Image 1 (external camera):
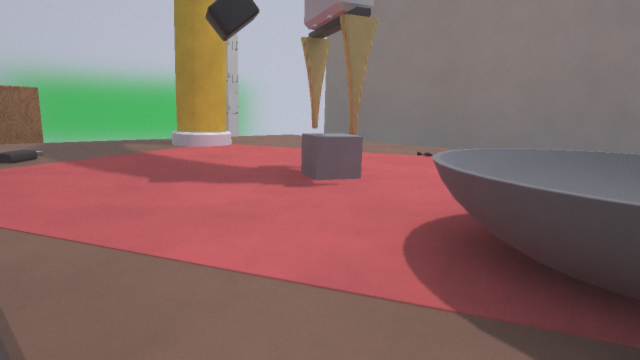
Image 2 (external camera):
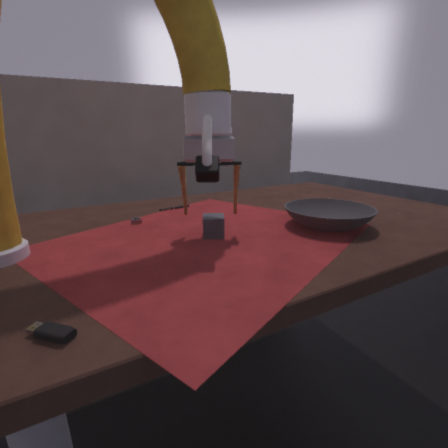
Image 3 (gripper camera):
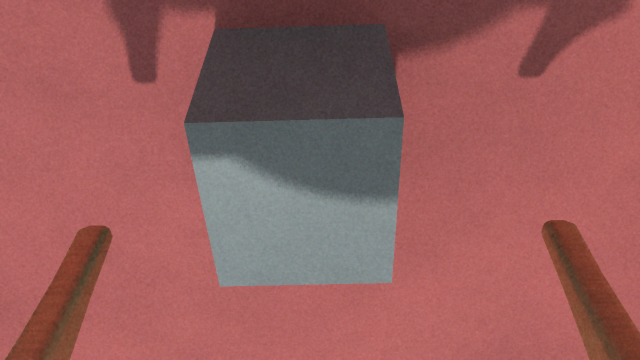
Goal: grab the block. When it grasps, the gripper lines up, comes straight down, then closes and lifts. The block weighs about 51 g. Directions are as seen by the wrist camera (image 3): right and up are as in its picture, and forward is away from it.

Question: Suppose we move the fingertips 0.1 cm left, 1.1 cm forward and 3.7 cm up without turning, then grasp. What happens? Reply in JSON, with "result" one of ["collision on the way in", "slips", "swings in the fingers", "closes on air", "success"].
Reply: {"result": "success"}

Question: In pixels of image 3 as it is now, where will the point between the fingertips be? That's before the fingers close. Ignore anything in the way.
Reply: [318, 47]

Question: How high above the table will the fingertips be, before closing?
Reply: 0.7 cm

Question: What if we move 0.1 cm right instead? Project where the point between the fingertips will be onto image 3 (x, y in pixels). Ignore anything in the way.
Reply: [331, 231]
